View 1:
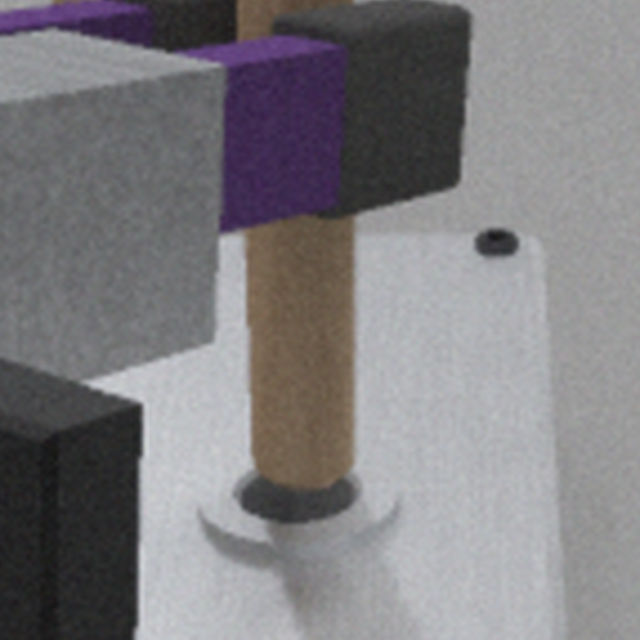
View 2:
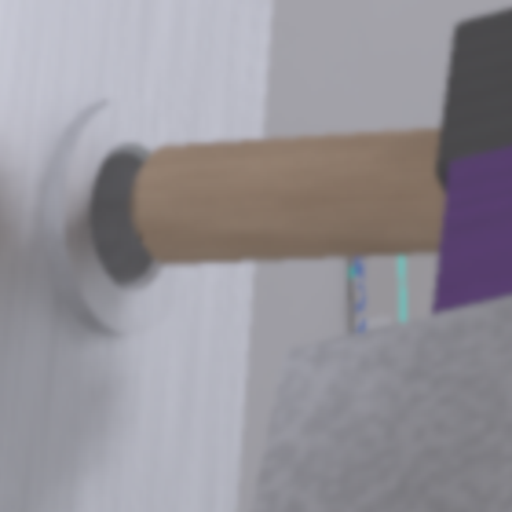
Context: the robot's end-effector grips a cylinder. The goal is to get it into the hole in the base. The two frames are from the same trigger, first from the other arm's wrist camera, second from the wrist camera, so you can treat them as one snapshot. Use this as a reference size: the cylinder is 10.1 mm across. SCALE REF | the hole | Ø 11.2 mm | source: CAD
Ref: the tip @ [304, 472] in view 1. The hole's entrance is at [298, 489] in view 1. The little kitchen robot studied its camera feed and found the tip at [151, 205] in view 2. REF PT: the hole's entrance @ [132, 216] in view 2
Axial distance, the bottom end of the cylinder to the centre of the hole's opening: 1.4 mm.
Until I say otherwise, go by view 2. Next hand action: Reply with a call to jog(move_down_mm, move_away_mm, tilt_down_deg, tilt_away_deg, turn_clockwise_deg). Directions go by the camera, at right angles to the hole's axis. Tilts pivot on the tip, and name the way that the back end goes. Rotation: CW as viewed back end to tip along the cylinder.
jog(0.7, -0.8, -1, -1, 0)
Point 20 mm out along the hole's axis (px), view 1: [288, 303]
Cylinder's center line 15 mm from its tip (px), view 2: [311, 197]
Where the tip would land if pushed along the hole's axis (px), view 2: [137, 206]
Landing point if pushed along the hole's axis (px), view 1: [305, 484]
